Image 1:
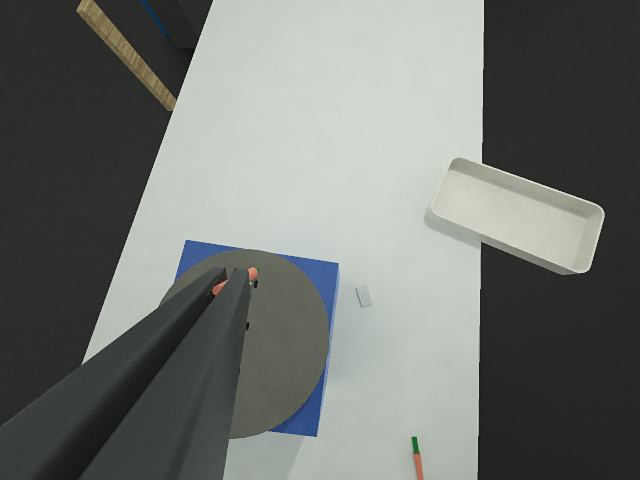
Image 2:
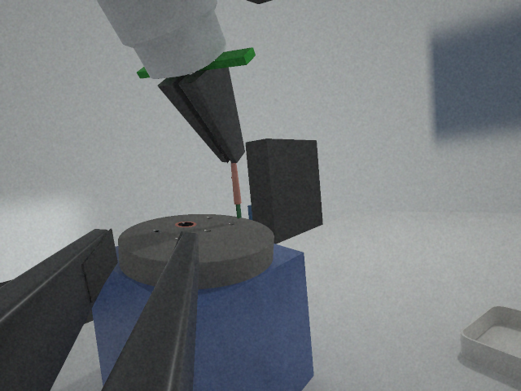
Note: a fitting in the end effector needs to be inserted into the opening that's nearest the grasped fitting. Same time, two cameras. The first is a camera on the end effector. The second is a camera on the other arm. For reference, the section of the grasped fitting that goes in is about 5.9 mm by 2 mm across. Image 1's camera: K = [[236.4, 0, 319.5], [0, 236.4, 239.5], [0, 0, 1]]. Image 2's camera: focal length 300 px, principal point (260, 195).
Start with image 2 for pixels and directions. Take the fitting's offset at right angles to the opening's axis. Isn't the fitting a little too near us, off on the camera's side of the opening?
No
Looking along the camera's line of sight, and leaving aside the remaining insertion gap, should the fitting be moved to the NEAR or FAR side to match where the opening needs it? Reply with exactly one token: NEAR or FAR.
NEAR
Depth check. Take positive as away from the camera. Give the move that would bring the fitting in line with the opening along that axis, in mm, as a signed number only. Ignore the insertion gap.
-7.5
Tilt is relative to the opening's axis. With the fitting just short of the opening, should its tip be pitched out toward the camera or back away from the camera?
Out toward the camera
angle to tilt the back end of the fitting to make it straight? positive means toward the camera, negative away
-8.4°
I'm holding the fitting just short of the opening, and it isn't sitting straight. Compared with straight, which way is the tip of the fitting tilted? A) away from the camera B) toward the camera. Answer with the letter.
A
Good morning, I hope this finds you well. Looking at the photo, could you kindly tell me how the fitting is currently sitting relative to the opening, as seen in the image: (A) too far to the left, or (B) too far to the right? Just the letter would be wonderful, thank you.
B
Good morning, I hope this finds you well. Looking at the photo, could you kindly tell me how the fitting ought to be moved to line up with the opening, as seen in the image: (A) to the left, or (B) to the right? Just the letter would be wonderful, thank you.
A
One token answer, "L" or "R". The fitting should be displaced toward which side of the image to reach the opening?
L
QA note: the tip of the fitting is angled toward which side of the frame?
Right
